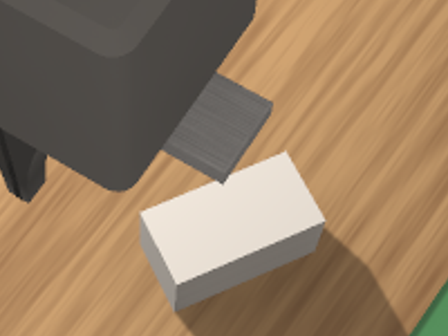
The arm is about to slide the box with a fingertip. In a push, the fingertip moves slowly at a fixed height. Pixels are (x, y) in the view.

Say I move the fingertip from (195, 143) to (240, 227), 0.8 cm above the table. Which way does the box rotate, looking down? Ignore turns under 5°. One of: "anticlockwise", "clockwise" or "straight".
clockwise
